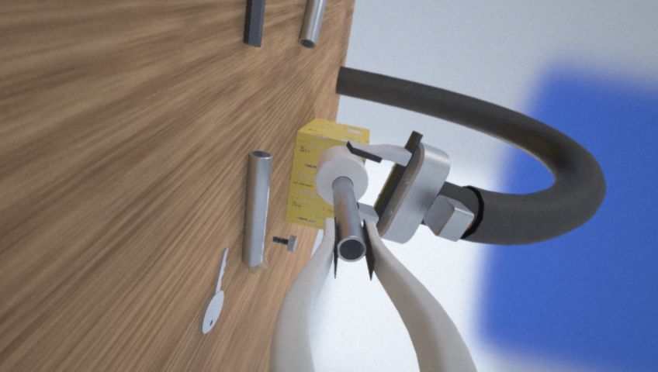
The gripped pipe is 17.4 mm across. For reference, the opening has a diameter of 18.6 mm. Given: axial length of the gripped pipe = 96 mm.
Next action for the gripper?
It's lined up and straight, so slide it straight in.
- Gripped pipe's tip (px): [342, 186]
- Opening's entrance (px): [342, 186]
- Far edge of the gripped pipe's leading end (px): [343, 195]
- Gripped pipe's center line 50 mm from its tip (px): [346, 212]
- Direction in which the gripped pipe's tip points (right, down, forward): [0.00, -0.37, 0.93]
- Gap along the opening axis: 0 mm
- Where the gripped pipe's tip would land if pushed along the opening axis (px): [342, 186]
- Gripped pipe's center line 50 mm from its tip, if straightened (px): [345, 212]
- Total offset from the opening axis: 0 mm
